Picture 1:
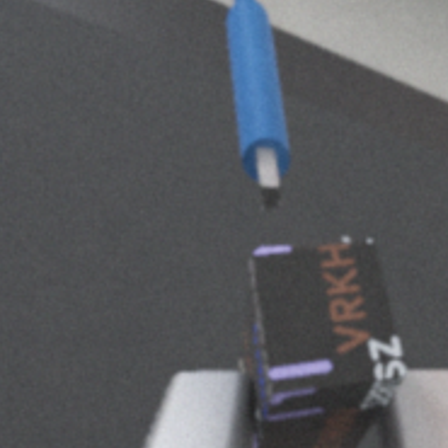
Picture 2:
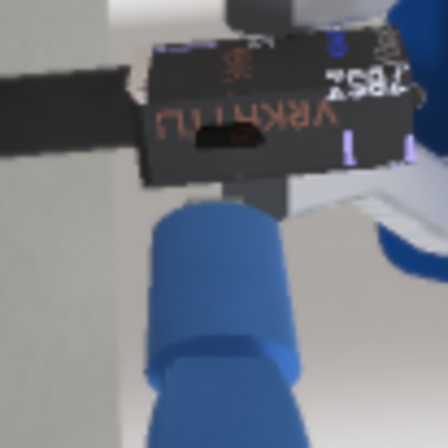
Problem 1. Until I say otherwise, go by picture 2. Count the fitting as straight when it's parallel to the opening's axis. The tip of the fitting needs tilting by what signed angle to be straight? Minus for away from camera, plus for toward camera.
+2°

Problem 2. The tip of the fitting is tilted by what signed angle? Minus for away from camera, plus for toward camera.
-2°

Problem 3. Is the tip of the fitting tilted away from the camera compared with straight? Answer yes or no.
yes

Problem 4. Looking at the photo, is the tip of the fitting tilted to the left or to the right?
To the left.

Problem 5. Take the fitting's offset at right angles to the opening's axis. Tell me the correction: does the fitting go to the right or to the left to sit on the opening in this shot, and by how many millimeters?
To the right, 0.9 millimeters

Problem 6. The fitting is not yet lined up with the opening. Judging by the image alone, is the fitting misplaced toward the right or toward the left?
Toward the left

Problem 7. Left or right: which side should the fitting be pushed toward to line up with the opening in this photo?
right

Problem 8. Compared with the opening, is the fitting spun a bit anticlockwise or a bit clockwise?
clockwise

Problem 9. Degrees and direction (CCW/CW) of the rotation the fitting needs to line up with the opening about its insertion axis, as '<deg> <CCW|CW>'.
7 CCW
